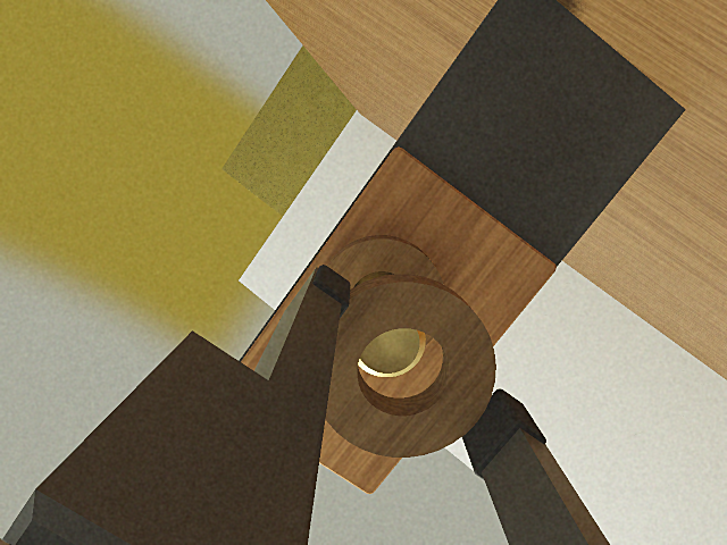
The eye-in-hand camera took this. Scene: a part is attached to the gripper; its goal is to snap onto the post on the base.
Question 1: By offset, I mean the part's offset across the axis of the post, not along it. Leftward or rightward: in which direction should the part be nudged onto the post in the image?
Leftward
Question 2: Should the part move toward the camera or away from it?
toward
